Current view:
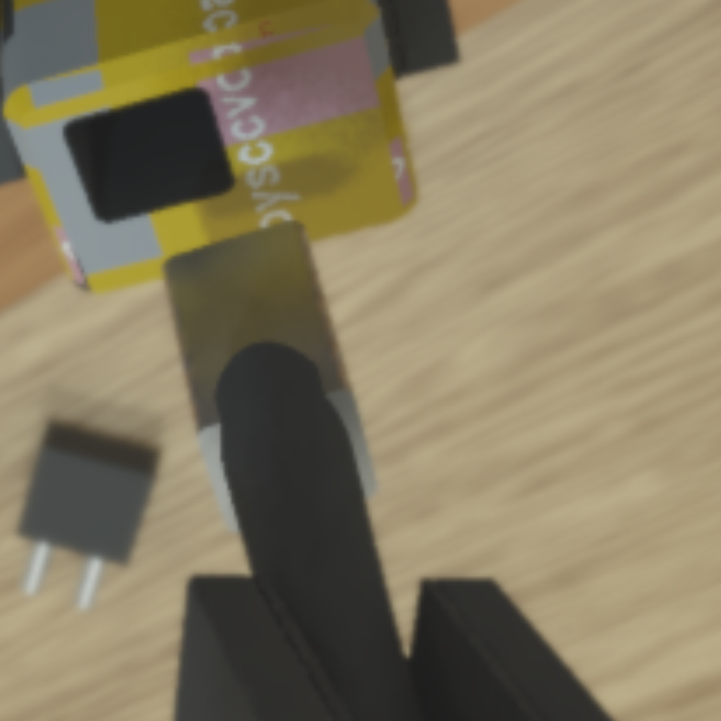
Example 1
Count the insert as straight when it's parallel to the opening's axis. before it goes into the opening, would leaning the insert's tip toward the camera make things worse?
no
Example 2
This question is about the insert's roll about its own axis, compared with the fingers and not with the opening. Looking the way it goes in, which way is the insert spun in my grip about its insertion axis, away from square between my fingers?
Counterclockwise
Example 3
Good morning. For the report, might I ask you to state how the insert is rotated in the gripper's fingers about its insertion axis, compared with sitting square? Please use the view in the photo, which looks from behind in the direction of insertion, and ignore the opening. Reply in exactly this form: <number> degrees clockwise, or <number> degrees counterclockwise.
23 degrees counterclockwise
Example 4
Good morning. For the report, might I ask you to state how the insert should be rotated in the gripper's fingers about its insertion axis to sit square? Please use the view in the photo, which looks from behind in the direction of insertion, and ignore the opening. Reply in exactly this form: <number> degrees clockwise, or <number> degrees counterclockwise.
23 degrees clockwise
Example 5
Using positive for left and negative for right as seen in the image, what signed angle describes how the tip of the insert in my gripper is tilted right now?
4°
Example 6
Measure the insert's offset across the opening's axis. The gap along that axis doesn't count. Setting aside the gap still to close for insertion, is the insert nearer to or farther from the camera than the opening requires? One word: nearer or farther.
farther
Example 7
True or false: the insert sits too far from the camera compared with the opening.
True
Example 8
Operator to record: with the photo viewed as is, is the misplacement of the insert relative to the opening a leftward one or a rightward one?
Rightward
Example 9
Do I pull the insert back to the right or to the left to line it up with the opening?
left
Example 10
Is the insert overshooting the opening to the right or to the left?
right
